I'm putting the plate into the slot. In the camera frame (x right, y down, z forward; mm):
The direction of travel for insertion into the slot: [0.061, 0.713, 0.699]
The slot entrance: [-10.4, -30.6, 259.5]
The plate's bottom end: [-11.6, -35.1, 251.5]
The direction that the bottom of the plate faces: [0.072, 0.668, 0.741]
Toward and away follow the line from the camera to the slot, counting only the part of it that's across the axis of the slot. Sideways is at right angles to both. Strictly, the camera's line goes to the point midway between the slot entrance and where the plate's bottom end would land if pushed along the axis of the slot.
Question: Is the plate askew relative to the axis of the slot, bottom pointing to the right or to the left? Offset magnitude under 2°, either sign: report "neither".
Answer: neither
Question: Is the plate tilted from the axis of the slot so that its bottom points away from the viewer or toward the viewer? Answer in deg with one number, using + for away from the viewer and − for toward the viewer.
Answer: 3
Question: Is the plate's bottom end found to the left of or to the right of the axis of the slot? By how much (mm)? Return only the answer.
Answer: Left, 1 mm
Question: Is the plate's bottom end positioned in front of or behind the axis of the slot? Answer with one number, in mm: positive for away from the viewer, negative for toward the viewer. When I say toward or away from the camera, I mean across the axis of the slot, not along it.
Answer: -3
